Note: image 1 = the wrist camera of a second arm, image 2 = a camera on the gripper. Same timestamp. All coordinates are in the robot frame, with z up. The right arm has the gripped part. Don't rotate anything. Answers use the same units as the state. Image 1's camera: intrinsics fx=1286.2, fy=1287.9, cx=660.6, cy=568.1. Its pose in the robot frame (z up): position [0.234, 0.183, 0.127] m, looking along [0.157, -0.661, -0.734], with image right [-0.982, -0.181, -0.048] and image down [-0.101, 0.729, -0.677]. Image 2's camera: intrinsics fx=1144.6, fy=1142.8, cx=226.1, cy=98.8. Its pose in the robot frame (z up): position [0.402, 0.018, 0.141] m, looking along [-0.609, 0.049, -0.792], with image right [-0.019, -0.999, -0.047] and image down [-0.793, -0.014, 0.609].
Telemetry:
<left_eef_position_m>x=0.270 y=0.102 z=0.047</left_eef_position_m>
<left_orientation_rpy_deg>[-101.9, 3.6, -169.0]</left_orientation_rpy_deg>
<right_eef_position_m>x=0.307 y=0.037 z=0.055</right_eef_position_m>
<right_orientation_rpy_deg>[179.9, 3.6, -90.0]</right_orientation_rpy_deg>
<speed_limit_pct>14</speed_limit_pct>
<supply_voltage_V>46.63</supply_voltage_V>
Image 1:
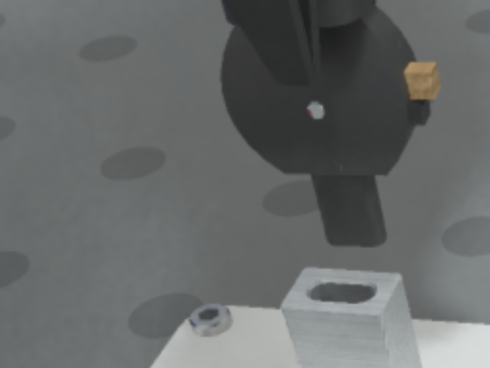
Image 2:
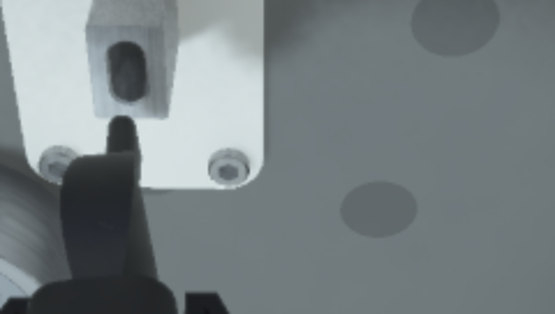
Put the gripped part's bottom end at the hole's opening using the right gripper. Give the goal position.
x=0.311 y=0.037 z=0.046
